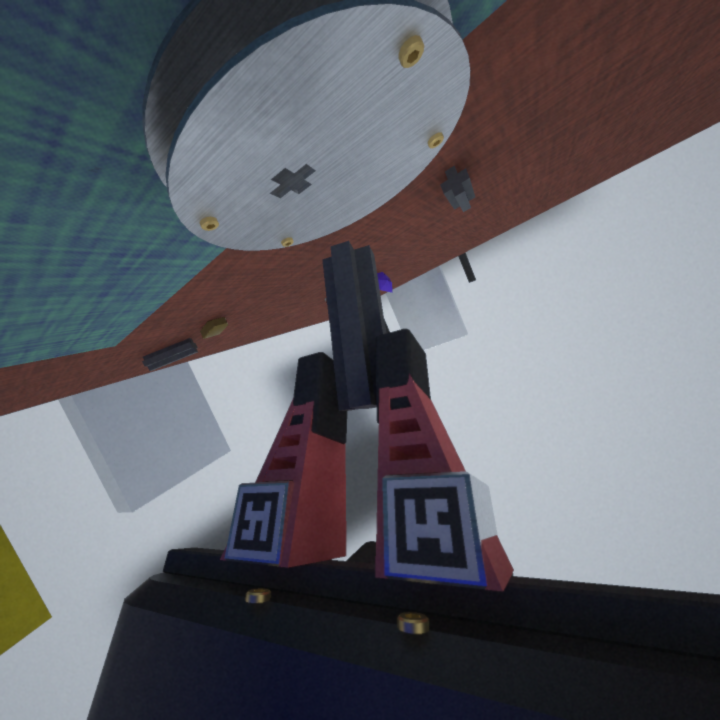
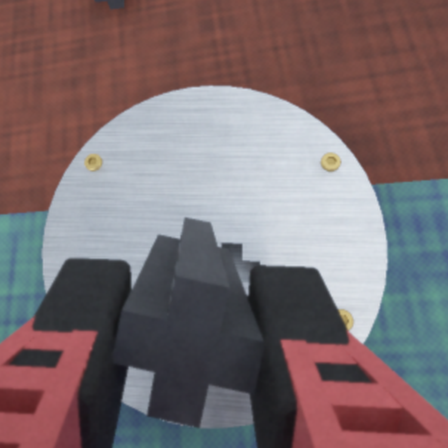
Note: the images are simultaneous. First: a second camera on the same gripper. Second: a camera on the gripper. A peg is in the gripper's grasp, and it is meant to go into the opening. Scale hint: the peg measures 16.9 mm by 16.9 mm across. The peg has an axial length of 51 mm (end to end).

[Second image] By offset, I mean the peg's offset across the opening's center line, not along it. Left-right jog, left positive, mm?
-8.6 mm
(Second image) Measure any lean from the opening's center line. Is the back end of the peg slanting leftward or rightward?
It slants rightward.
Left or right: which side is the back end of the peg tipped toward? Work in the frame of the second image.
Right
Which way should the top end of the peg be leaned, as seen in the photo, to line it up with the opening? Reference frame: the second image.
Left
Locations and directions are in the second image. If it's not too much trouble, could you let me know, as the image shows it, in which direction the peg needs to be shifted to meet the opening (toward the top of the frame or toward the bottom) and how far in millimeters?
Toward the top of the frame, 0.8 mm
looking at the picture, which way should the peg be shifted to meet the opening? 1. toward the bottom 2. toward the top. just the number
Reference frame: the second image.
2
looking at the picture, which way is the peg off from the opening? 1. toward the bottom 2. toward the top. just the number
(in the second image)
1
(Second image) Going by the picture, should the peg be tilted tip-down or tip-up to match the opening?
tip-down
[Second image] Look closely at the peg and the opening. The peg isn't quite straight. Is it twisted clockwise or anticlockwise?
clockwise
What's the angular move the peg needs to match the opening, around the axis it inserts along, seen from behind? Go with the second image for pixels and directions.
10 degrees counterclockwise
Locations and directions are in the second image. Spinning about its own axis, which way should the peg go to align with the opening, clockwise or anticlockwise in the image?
It should go anticlockwise.
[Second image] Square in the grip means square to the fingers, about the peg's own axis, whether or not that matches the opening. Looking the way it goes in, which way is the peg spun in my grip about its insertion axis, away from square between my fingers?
Clockwise
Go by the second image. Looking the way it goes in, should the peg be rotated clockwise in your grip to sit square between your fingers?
No
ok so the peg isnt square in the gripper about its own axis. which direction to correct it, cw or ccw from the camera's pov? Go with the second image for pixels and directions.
ccw
